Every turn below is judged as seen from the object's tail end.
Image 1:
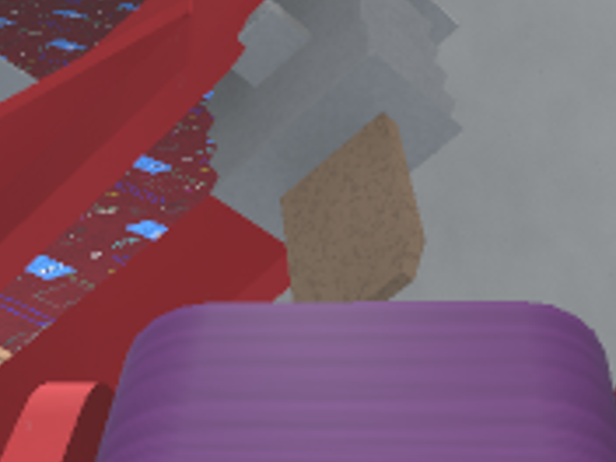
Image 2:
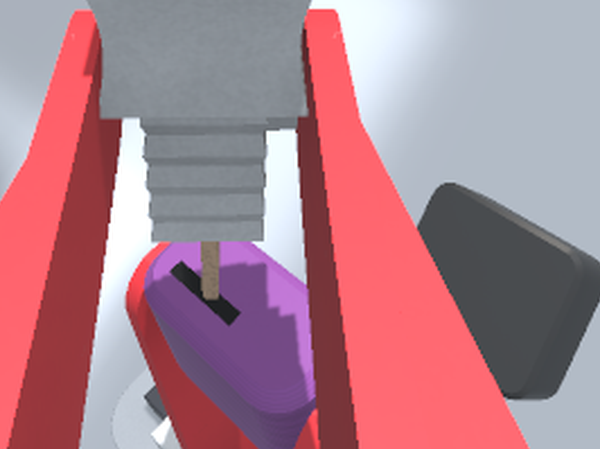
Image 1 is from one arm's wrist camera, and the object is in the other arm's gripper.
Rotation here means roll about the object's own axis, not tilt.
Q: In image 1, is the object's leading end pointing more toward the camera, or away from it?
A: toward
